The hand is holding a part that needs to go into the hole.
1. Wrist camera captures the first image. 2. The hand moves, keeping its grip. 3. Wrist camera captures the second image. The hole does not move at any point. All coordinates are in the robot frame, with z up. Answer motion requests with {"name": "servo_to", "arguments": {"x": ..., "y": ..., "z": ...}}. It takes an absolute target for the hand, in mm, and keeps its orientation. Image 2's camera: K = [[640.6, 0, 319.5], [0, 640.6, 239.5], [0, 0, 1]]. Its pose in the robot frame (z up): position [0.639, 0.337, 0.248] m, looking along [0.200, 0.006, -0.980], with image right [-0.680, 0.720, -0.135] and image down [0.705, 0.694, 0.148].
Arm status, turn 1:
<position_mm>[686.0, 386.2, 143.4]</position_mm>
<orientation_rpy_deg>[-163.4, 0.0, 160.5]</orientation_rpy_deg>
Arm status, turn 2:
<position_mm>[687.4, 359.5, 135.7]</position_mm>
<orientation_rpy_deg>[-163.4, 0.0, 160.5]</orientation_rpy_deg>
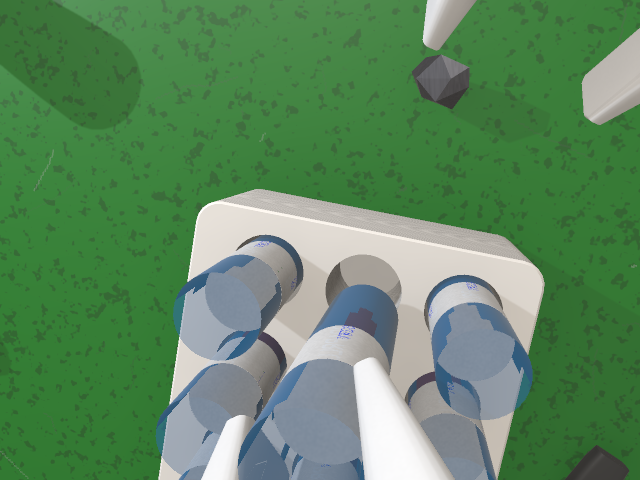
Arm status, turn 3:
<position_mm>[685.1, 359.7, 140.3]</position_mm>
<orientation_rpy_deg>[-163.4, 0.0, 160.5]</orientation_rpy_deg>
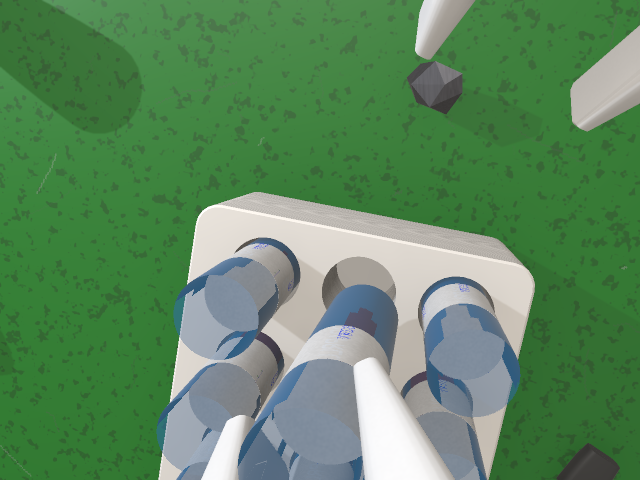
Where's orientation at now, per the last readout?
[-163.4, 0.0, 160.5]

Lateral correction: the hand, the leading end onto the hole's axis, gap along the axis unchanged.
{"name": "servo_to", "arguments": {"x": 682.9, "y": 354.6, "z": 140.3}}

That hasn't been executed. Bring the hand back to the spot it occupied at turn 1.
{"name": "servo_to", "arguments": {"x": 686.0, "y": 386.2, "z": 143.4}}

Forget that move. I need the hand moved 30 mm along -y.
{"name": "servo_to", "arguments": {"x": 685.1, "y": 329.7, "z": 140.3}}
